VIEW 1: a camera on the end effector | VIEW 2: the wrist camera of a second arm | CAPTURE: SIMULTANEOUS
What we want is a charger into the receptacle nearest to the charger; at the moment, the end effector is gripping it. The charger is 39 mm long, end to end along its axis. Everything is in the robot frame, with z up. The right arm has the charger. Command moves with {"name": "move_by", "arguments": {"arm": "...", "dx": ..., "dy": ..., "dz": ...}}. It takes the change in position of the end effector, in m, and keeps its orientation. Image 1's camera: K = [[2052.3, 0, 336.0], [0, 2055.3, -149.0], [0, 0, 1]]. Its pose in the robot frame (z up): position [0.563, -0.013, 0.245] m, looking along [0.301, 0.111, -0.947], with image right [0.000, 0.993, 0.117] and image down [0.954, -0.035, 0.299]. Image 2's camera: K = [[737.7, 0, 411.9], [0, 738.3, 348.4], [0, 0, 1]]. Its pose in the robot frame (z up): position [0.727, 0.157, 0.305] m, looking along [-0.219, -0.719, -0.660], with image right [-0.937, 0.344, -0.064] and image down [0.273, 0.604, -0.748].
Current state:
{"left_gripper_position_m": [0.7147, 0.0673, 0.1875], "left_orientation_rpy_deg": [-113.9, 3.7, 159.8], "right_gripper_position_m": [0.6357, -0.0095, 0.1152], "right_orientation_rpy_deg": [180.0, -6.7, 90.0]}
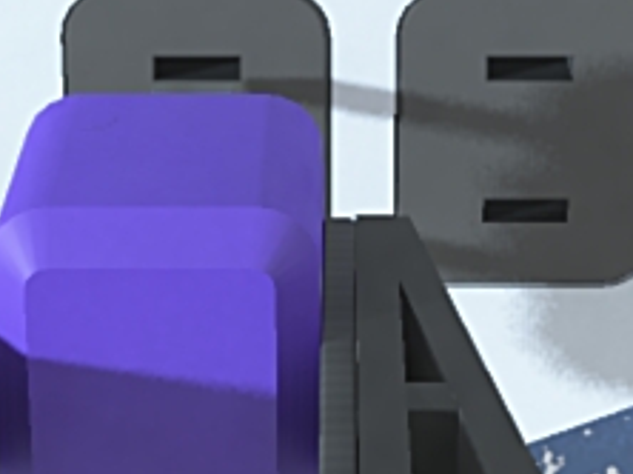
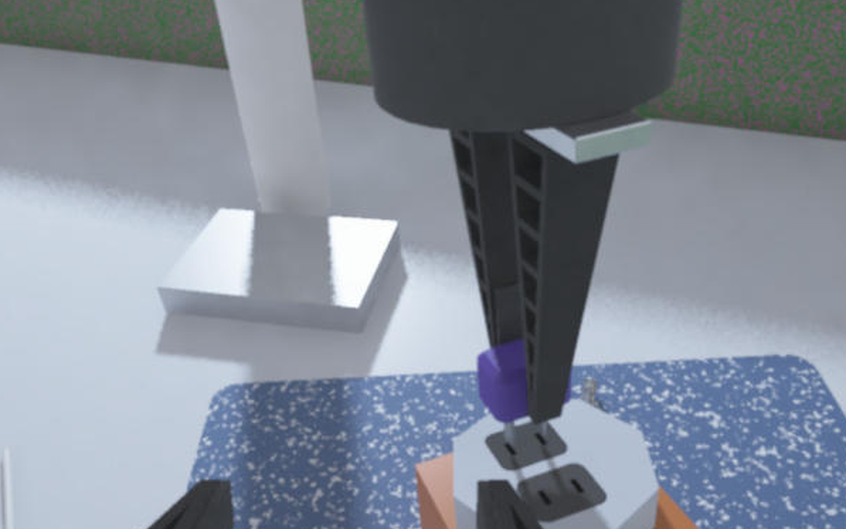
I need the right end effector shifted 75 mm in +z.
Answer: {"name": "move_by", "arguments": {"arm": "right", "dx": 0.0000, "dy": 0.0000, "dz": 0.0750}}
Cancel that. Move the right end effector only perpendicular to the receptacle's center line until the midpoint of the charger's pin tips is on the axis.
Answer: {"name": "move_by", "arguments": {"arm": "right", "dx": -0.0001, "dy": 0.0000, "dz": 0.0000}}
